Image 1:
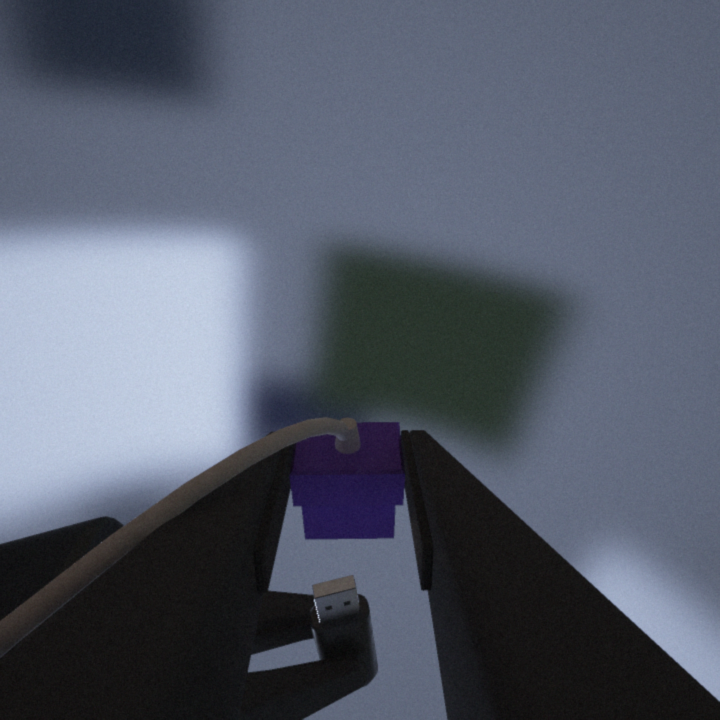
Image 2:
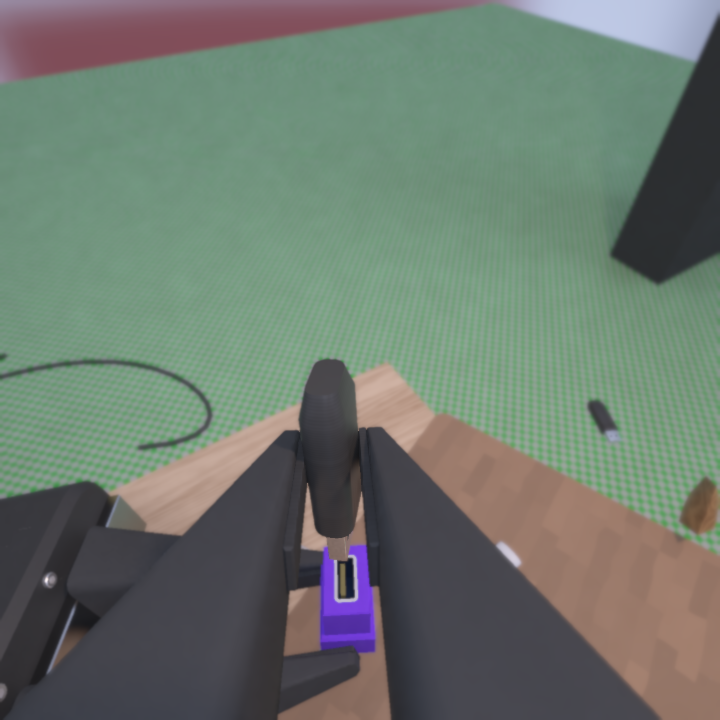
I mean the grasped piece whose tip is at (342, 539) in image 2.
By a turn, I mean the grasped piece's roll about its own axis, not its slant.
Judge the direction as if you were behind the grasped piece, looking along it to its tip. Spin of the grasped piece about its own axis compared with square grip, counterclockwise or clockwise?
clockwise
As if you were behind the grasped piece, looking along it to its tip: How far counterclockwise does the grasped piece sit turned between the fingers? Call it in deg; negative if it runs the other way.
-12
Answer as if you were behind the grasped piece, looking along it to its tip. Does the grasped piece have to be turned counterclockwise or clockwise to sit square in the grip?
counterclockwise
